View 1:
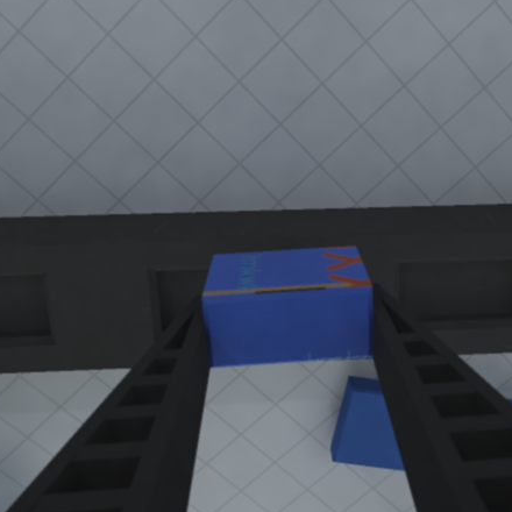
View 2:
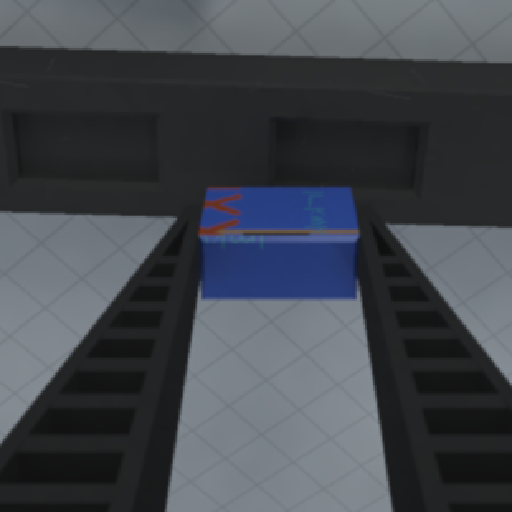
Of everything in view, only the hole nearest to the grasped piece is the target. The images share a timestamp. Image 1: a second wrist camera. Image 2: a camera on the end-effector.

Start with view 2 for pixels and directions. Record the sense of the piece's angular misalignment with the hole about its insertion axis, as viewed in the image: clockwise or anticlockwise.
anticlockwise
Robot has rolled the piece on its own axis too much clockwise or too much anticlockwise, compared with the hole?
anticlockwise
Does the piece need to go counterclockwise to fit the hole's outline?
No
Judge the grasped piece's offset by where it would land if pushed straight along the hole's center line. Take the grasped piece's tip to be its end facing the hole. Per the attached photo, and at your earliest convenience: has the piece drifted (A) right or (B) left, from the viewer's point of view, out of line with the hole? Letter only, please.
B
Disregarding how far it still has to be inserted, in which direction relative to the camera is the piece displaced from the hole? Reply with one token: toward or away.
away
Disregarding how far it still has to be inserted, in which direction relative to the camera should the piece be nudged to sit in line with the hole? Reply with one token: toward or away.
toward
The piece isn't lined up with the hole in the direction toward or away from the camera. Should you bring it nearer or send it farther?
Nearer
